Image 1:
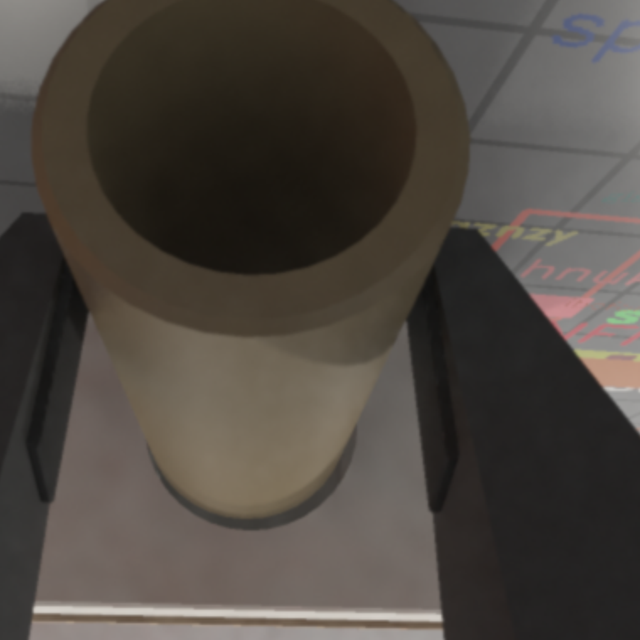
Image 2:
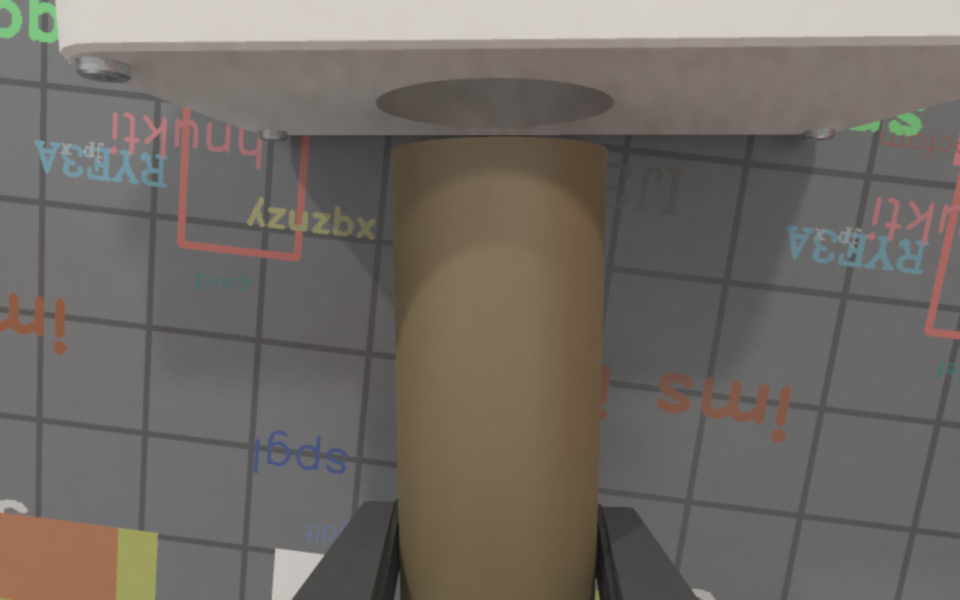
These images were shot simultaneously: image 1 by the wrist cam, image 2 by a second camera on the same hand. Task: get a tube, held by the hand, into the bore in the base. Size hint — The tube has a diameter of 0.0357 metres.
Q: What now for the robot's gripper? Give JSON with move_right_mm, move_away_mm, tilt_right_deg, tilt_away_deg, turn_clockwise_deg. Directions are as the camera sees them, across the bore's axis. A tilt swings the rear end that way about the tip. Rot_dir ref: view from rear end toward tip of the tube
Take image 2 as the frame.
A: {"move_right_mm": -0.8, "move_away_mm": 0.8, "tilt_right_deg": 0, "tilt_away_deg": 0, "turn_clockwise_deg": 0}
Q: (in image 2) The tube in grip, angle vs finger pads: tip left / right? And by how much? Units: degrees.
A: Left, 0.3 deg
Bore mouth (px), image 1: (251, 422)
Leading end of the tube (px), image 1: (247, 417)
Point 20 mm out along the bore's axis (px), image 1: (253, 394)
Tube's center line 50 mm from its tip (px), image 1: (249, 324)
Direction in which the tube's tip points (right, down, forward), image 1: [-0.04, 0.34, 0.94]
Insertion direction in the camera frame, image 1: [-0.04, 0.34, 0.94]
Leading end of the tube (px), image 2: (498, 152)
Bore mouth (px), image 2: (494, 107)
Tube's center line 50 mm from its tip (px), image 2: (497, 438)
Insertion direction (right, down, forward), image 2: [0.00, -0.99, -0.13]
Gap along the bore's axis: 7.5 mm
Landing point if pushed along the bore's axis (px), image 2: (499, 106)
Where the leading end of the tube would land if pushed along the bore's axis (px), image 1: (247, 426)
